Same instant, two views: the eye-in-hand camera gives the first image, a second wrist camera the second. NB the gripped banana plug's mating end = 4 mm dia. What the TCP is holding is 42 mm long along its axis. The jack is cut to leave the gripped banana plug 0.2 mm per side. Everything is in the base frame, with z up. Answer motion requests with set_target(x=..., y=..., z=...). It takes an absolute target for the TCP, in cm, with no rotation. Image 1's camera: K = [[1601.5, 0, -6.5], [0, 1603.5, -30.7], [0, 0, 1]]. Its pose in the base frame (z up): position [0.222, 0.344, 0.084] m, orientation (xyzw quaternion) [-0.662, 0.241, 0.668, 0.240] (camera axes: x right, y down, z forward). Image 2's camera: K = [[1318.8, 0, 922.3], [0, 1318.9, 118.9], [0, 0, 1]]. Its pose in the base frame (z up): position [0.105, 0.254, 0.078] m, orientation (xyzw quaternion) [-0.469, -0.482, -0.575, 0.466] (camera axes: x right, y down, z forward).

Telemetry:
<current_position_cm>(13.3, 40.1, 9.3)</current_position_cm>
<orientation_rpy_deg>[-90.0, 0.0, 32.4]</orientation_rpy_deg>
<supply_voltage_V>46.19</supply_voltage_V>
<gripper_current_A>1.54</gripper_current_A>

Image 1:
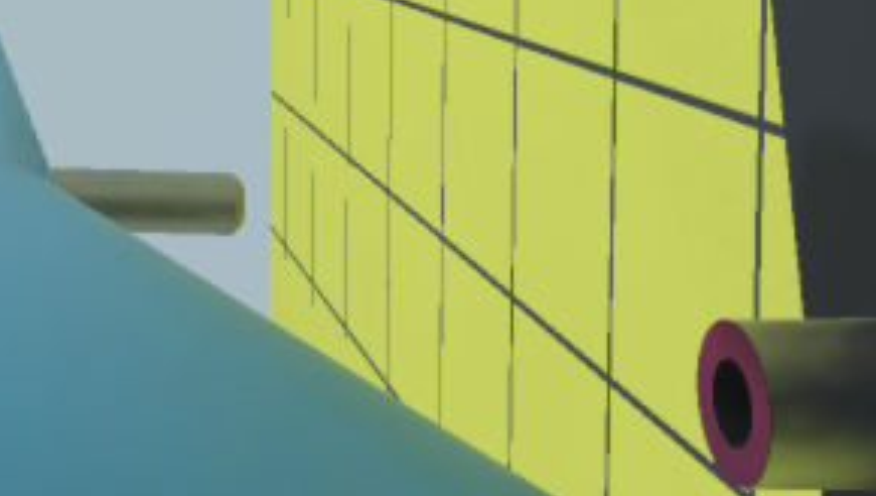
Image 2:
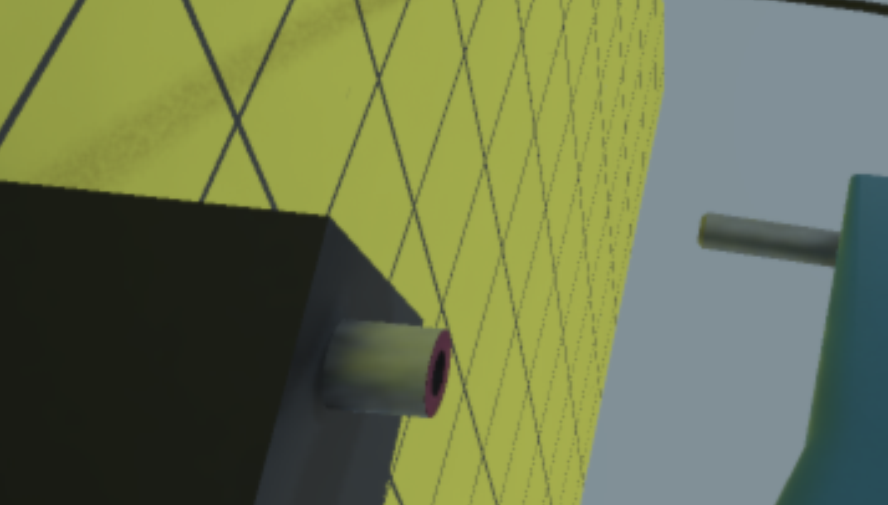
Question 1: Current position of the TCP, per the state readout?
(13.3, 40.1, 9.3)
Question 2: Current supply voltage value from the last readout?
46.19 V
